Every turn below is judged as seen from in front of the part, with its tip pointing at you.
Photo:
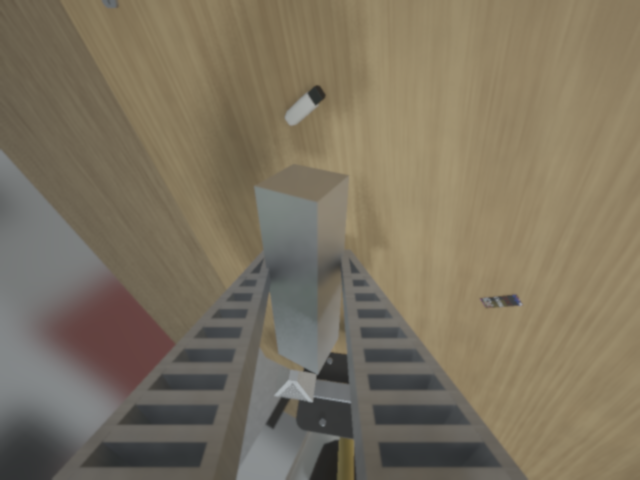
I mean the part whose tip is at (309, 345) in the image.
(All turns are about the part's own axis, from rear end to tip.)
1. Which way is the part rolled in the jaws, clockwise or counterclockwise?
counterclockwise
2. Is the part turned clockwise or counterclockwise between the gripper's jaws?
counterclockwise
